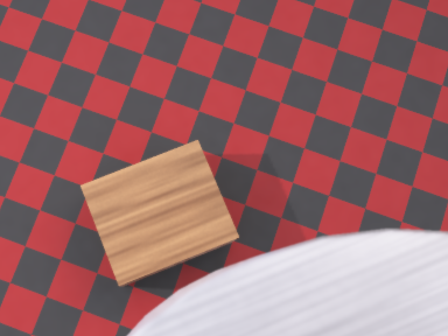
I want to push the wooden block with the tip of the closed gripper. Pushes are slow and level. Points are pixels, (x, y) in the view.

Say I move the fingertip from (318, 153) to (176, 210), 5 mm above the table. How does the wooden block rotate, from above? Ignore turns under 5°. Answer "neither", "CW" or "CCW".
neither
